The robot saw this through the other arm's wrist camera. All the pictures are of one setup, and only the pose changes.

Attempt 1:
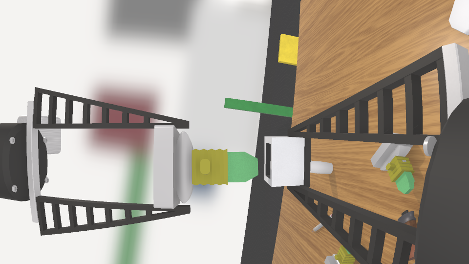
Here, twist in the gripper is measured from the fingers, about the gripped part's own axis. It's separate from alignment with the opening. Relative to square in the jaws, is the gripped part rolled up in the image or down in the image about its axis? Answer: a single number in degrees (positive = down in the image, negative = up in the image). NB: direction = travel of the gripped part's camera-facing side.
-9
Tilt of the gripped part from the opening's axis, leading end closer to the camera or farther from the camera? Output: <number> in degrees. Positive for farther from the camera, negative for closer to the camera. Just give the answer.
0
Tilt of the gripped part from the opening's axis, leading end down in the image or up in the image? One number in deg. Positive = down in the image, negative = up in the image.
0
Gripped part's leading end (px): (257, 167)
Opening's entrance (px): (268, 160)
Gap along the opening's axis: 0.71 cm

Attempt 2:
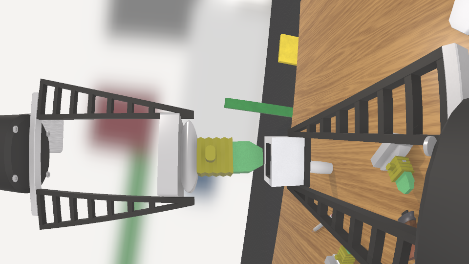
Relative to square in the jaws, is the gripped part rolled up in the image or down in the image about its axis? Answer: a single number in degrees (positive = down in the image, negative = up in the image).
-11
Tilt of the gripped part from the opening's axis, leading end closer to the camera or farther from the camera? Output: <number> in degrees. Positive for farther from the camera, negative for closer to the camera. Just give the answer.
0
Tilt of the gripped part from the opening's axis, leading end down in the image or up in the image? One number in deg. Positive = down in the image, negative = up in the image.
0
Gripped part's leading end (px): (262, 157)
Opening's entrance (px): (268, 160)
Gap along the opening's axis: 0.39 cm

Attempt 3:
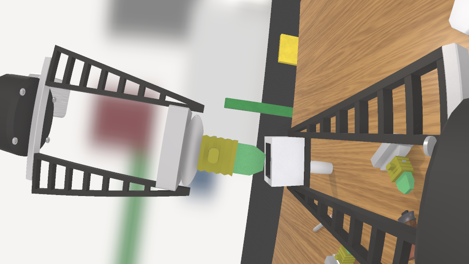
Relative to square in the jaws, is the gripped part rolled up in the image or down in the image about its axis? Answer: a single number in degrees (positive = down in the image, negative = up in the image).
0
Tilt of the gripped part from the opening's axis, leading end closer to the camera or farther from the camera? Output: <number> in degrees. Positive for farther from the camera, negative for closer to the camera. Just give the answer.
+1
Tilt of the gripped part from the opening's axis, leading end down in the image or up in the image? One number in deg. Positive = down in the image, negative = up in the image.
+10
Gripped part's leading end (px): (263, 162)
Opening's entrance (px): (268, 160)
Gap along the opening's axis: 0.28 cm

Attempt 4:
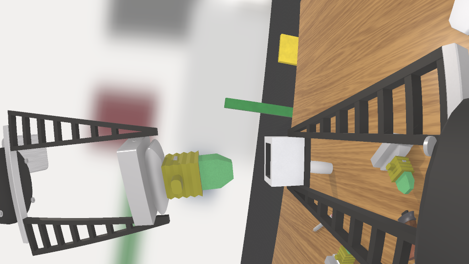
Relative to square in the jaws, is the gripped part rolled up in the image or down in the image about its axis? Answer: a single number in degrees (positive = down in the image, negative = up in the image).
+14
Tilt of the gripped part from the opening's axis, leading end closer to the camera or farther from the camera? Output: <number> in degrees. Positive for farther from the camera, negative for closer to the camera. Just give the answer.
-1
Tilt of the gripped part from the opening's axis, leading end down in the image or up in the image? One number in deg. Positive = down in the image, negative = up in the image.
-6
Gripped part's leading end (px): (232, 169)
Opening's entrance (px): (268, 160)
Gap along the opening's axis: 2.44 cm

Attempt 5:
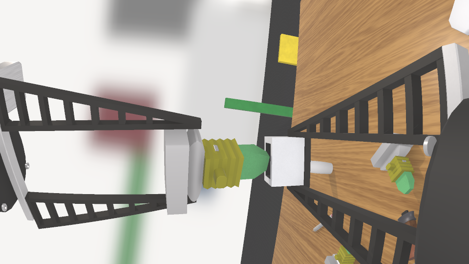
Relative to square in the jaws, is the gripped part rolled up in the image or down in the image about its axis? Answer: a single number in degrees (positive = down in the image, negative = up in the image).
+1
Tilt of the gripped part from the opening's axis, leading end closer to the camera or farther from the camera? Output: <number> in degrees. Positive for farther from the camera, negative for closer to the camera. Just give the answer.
+11
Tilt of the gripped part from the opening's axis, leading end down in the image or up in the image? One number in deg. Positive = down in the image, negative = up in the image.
-2
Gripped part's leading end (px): (266, 160)
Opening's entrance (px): (268, 160)
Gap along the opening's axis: 0.14 cm

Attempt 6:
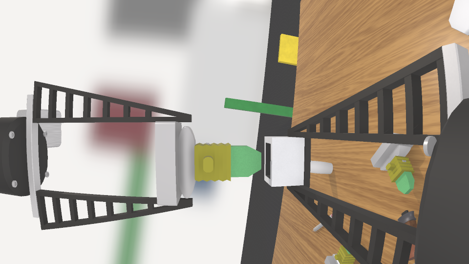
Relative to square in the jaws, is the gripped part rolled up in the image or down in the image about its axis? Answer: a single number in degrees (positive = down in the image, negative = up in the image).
0
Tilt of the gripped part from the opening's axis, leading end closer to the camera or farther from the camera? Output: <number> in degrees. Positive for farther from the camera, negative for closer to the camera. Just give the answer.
0
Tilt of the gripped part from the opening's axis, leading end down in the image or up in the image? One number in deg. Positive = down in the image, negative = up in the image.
0
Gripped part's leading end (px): (260, 160)
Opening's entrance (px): (268, 160)
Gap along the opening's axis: 0.52 cm

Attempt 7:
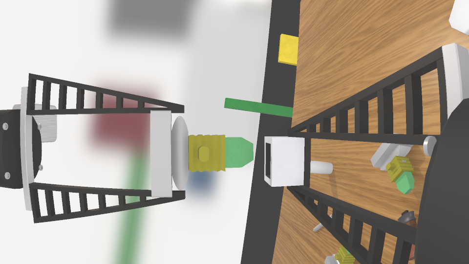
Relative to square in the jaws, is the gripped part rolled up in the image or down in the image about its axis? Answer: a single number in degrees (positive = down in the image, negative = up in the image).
-2
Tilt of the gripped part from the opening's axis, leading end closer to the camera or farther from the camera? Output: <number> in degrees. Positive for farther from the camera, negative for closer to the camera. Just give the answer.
+7
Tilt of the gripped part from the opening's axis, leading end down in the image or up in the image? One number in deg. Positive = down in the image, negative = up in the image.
-1
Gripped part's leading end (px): (252, 151)
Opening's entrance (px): (268, 160)
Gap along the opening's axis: 1.03 cm

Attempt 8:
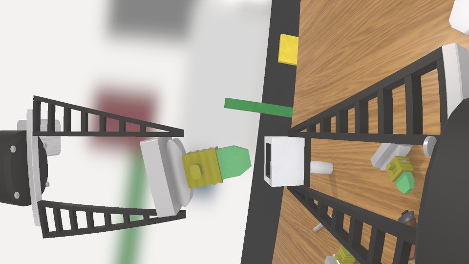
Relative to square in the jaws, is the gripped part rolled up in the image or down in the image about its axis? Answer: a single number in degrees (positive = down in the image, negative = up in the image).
+1
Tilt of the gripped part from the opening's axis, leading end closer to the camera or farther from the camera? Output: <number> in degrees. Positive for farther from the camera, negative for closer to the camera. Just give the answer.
-8
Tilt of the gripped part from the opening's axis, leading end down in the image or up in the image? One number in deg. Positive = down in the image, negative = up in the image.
-11
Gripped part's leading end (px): (249, 157)
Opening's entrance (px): (268, 160)
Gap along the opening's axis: 1.21 cm
